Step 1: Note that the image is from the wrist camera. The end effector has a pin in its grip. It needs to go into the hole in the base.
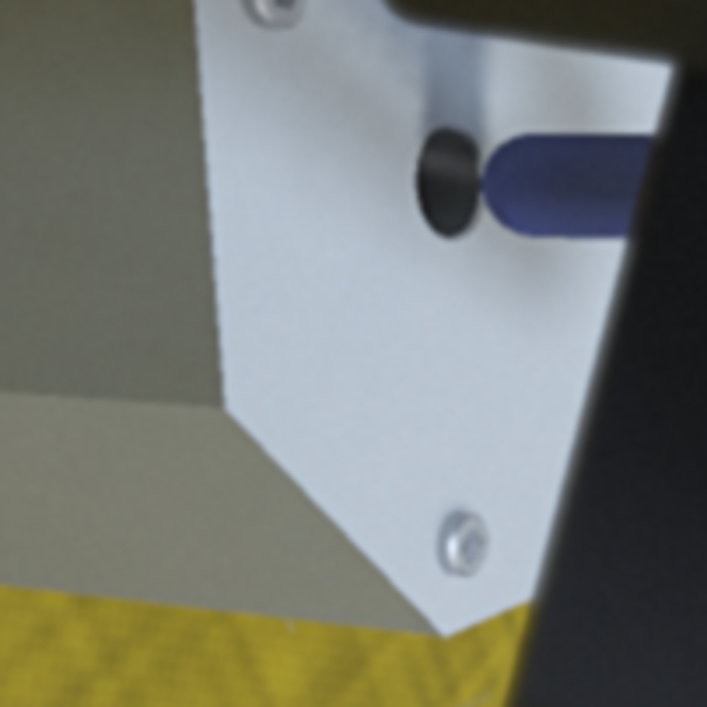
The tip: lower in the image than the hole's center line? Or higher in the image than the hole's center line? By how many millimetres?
0.1 mm lower
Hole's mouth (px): (452, 183)
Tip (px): (491, 184)
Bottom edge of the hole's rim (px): (453, 237)
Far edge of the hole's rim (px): (484, 183)
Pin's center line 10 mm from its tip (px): (597, 186)
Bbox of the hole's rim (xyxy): [418, 128, 484, 237]
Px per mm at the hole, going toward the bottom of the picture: 12.2
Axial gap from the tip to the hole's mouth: 3.7 mm
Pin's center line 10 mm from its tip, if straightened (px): (596, 186)
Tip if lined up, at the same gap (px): (489, 183)
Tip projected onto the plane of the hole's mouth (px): (453, 184)
